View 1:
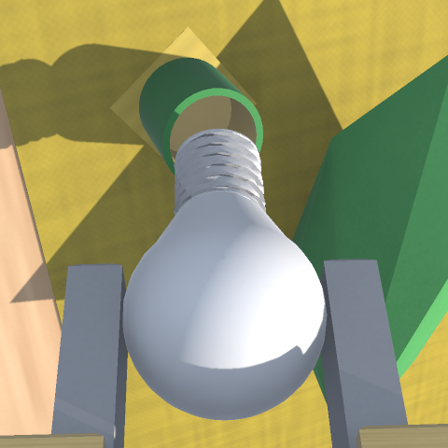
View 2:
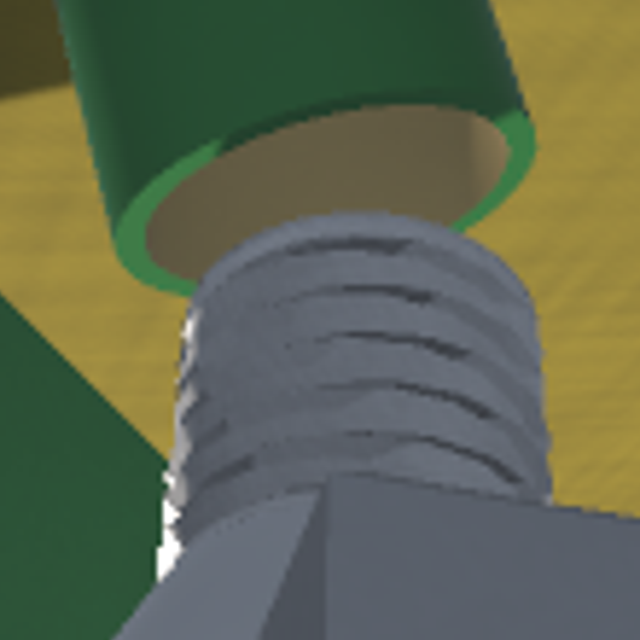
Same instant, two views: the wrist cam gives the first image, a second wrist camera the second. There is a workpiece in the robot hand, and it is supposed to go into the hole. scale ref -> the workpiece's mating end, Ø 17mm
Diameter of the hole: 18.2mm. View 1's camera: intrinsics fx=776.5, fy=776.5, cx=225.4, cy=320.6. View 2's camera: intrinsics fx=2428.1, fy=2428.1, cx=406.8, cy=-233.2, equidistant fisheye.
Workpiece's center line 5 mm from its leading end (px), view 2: (360, 411)
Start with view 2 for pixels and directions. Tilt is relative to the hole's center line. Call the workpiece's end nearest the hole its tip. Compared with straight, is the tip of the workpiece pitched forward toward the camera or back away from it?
The tip is pitched back away from the camera.
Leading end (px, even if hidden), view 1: (217, 159)
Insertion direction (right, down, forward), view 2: [-0.27, -0.79, 0.55]
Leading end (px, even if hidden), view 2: (361, 330)
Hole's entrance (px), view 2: (328, 201)
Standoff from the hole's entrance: 7.5 mm
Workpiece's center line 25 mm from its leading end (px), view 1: (222, 260)
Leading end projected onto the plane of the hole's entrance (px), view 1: (206, 145)
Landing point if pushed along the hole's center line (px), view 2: (319, 188)
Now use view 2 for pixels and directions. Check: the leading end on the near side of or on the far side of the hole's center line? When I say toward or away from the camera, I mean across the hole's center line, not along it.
Near side
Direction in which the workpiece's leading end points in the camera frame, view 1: [-0.04, -0.82, 0.57]
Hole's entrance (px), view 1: (213, 140)
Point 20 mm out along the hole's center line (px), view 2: (443, 586)
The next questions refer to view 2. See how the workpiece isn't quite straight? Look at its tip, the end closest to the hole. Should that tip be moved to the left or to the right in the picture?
Left
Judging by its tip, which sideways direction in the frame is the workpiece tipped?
Right
